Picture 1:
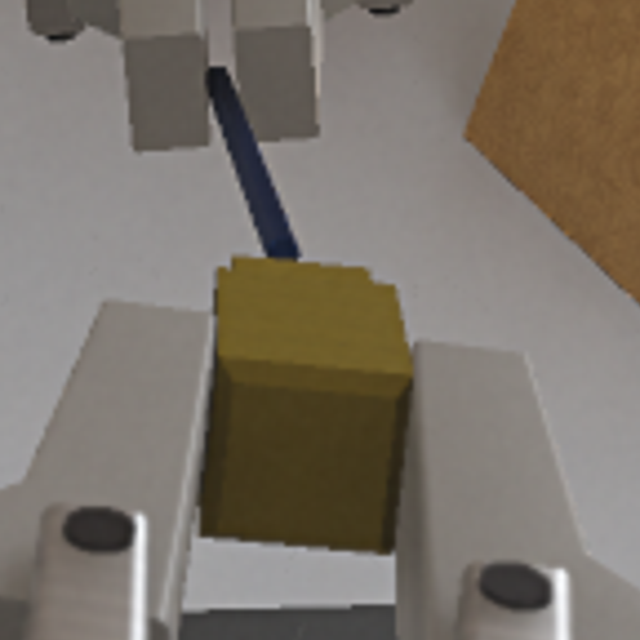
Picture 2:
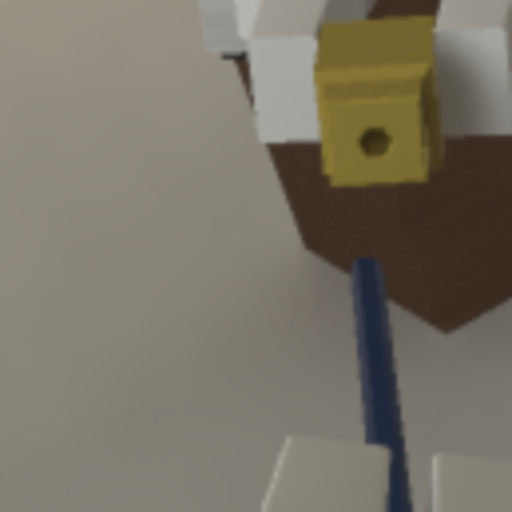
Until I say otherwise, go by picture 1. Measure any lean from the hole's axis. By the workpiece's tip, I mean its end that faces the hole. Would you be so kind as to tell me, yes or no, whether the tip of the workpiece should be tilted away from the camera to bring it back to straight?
Yes
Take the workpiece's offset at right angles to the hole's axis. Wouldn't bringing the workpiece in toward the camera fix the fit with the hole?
Yes
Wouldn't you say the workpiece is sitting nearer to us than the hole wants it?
No
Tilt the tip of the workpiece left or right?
Left
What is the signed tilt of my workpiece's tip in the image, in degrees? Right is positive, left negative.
6°
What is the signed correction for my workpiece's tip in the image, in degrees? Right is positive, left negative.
-6°
